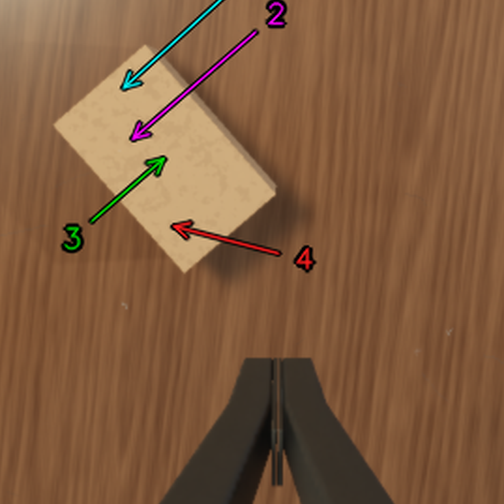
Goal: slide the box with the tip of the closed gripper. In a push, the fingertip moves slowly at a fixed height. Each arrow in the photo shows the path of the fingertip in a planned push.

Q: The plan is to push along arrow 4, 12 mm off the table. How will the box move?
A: It slides, and turns clockwise by about 25° (seen from above).

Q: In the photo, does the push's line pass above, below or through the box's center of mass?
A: Below it

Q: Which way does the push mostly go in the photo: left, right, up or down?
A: left

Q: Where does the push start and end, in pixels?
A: From [278, 253] to [174, 226]
